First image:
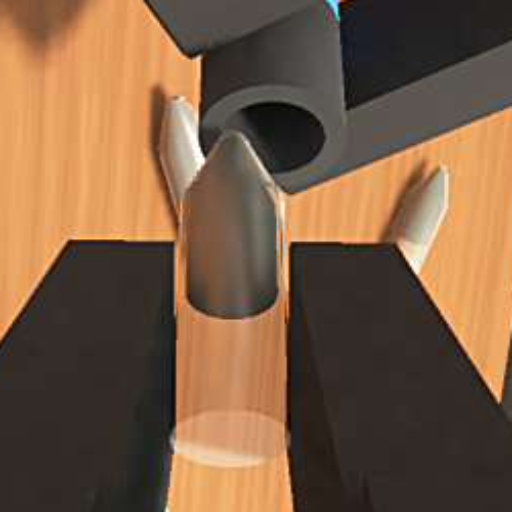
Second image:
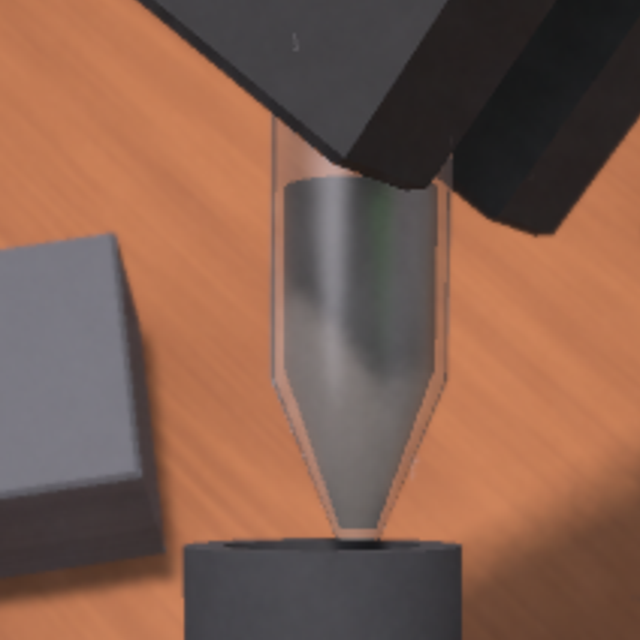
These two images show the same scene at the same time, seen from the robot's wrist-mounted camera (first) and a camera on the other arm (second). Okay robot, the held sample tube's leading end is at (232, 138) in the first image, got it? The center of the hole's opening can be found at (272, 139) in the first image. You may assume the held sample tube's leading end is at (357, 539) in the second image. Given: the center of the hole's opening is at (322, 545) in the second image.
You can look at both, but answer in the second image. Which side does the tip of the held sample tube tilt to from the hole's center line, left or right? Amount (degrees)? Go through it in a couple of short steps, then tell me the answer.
Tip at (357, 539)
20 mm back along its center line: (360, 248)
If it were straight, that would be at (358, 249)
The difference has a component of 2.3 px right
At about 14.55 px/mm, that's 2.3 / 14.55 = 0.2 mm
Its tail end leans asin(0.2 / 20) = 1° that way, so its tip points left
Answer: left, 1 degree
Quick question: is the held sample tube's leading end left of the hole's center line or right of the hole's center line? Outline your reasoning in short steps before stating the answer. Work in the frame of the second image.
Tip at (357, 539), hole at (322, 545)
Gap along the axis ≈ 0.2 mm
Pushed straight in, it lands at (357, 541)
Its miss has a component of 35.3 px right
Scale that way ≈ 14.48 px/mm
Offset = 35.3 / 14.48 = 2.4 mm
Answer: right
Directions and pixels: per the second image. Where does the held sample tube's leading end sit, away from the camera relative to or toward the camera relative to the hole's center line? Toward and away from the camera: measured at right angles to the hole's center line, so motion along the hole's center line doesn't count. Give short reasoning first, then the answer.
The second image: tip at (357, 539), hole at (322, 545)
The first image: tip at (232, 138), hole at (272, 139)
Let g be the gap along the axis, d the offset away from the second image's camera, and s the offset to the right in the second image
s ≈ 2.4 mm
In the second image it looks 0.4 mm out along the axis: 1.0 g + 0.05 d = 0.4
In the first image it looks -5.0 mm across the axis (right is positive): -0.91 d - 0.41 s = -5.0
Solving: g = 0.2 mm, d = 4.4 mm
Answer: away
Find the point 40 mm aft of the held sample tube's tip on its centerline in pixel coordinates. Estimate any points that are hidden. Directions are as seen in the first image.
(230, 420)
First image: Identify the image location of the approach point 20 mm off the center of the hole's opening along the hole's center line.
(273, 266)
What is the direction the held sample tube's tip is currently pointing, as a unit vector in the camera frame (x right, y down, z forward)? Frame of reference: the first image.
[0.00, -0.79, 0.61]
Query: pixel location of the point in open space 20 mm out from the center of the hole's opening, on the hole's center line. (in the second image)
(321, 242)
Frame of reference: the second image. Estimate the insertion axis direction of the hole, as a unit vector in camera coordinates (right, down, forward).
[0.00, 0.99, 0.13]
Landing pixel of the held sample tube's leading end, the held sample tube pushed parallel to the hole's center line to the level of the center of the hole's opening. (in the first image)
(232, 137)
